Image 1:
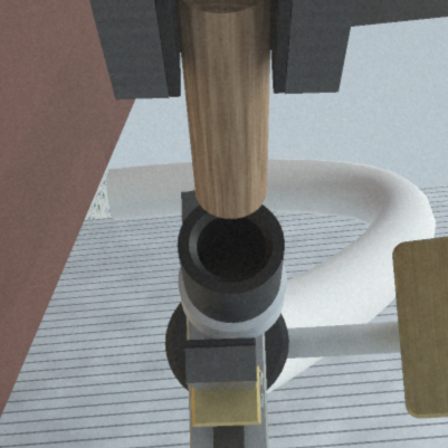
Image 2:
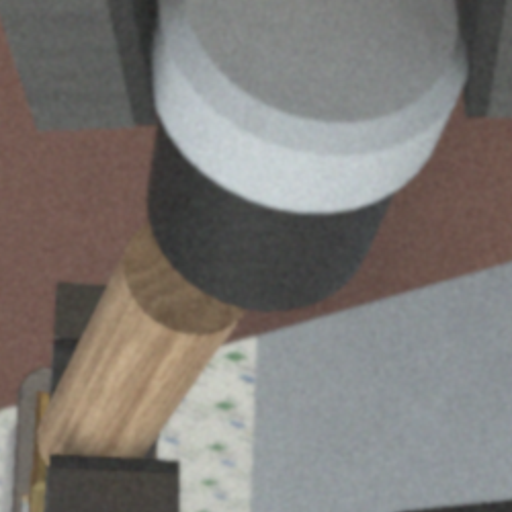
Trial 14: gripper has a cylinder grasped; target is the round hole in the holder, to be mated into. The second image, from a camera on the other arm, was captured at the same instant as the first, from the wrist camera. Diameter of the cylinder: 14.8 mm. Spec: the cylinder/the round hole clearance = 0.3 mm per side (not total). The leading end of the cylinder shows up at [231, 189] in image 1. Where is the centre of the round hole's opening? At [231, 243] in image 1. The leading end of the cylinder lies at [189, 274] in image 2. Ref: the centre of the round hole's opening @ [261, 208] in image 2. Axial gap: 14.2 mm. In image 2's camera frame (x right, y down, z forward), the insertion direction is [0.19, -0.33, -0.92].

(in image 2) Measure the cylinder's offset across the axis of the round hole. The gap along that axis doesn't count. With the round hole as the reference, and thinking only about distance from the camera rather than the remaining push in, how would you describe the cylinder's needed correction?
Further from the camera

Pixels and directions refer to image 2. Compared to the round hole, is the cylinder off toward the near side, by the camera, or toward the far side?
Toward the near side, 1.7 mm.

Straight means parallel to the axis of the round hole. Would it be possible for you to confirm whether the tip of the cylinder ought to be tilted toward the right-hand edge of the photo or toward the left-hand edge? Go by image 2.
It ought to be tilted toward the left-hand edge.

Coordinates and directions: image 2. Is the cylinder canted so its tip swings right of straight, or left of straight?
Right

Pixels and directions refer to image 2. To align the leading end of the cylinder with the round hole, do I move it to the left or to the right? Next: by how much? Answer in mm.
Right, 5.6 mm

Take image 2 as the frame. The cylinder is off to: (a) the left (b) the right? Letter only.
a
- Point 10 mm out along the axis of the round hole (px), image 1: [230, 223]
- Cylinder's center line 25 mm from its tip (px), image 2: [134, 365]
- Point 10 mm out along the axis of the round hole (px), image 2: [246, 256]
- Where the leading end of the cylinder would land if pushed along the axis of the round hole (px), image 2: [204, 207]
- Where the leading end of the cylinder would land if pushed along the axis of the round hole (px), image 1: [232, 219]
